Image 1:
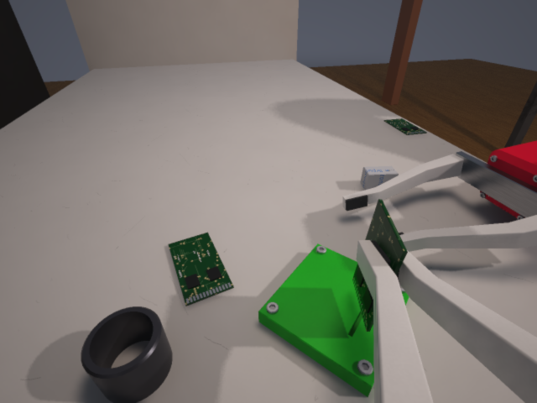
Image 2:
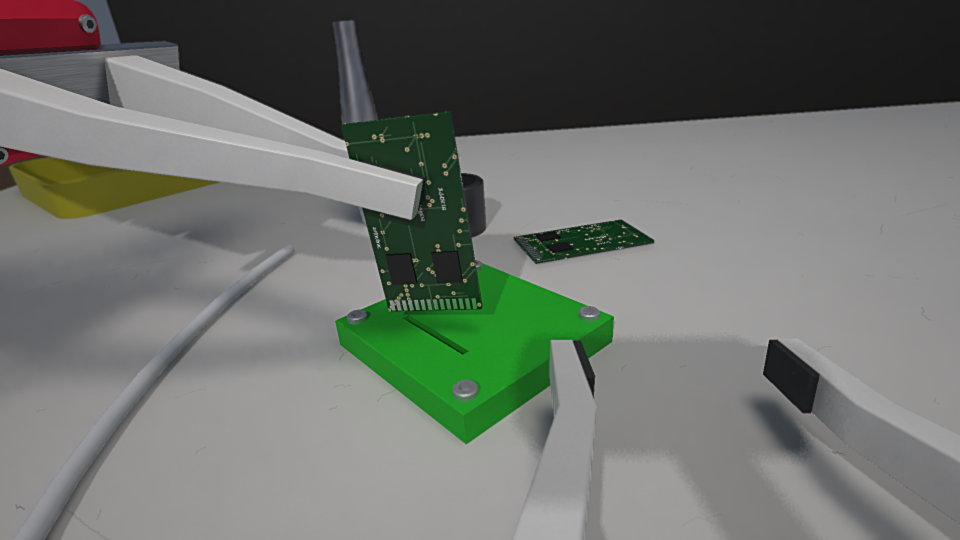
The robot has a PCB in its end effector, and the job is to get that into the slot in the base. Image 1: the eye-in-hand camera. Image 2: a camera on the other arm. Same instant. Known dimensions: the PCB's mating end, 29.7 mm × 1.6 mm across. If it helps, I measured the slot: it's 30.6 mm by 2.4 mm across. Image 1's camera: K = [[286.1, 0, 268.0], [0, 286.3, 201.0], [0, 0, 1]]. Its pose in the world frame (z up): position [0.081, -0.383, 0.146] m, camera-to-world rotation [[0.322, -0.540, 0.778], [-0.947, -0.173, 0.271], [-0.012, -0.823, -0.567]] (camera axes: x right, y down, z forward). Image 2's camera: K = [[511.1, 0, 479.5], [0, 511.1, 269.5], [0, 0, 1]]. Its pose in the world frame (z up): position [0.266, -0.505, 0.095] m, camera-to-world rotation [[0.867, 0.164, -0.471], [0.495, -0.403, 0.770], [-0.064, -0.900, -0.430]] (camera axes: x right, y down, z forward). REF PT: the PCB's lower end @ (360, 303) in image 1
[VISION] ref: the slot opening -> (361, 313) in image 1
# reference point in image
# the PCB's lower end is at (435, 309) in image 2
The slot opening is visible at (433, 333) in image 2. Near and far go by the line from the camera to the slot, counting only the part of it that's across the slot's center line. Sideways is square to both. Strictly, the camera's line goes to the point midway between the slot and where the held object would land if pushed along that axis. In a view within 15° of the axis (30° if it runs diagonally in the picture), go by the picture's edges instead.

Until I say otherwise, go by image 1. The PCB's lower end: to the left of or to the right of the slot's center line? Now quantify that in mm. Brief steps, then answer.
Leading end at (360, 303), slot at (361, 313)
Gap along the axis ≈ 7.5 mm
Pushed straight in, it lands at (357, 312)
Its miss has a component of 4.1 px left
Scale that way ≈ 2.05 px/mm
Offset = 4.1 / 2.05 = 2.0 mm
=> 2.0 mm left
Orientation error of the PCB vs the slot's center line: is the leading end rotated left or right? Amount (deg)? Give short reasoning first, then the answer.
Leading end at (360, 303)
50 mm back along its center line: (386, 235)
If it were straight, that would be at (380, 229)
The difference has a component of 7.5 px right
At about 2.62 px/mm, that's 7.5 / 2.62 = 2.9 mm
Its rear end leans asin(2.9 / 50) = 3° that way, so its leading end points left
=> 3 deg left
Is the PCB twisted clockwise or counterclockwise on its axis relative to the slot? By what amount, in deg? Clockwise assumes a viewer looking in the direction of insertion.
37 deg counterclockwise
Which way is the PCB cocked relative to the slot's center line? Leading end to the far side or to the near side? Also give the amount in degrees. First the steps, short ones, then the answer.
Leading end at (360, 303)
50 mm back along its center line: (386, 235)
If it were straight, that would be at (380, 229)
The difference has a component of 4.2 px to the near side
At about 1.48 px/mm, that's 4.2 / 1.48 = 2.8 mm
Its rear end leans asin(2.8 / 50) = 3° that way, so its leading end points to the far side
=> 3 deg to the far side
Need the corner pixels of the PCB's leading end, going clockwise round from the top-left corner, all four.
(352, 279), (355, 279), (369, 331), (366, 331)
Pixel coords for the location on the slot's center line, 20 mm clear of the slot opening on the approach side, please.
(368, 289)
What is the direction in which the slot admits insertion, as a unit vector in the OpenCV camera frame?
[0.01, 0.82, 0.57]
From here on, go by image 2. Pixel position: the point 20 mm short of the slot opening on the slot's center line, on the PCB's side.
(426, 275)
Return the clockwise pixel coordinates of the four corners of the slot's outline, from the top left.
(402, 318), (408, 315), (469, 351), (462, 354)
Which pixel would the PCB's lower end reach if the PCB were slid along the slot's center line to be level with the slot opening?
(437, 330)
